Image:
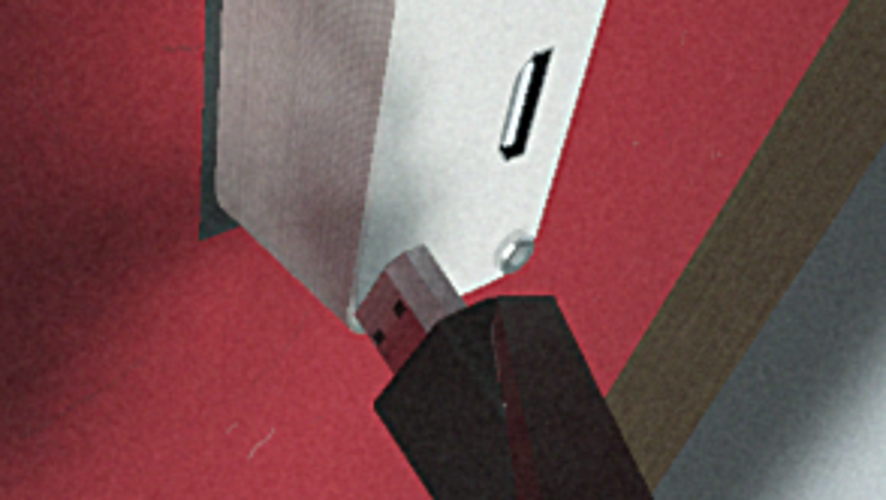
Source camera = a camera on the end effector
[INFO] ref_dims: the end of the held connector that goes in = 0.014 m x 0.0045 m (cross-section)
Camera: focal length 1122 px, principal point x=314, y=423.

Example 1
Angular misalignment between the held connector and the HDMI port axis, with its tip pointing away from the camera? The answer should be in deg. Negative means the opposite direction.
-14
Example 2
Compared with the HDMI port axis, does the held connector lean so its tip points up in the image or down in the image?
up
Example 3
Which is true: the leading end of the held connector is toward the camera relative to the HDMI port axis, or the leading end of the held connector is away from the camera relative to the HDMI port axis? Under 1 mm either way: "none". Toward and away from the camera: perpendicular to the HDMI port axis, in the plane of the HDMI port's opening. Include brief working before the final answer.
Tip at x=383, y=284, HDMI port at x=523, y=108
Gap along the axis ≈ 11.3 mm
Pushed straight in, it lands at x=320, y=227
Its miss has a component of 87.8 px toward the camera
Scale that way ≈ 4.86 px/mm
Offset = 87.8 / 4.86 = 18.1 mm
=> toward
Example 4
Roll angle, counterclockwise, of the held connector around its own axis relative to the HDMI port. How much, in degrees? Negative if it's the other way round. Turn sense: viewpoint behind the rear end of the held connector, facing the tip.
+1
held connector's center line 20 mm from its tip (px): x=486, y=437
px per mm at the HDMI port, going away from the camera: 4.5
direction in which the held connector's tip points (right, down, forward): [-0.52, -0.83, 0.21]
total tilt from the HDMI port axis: 21°
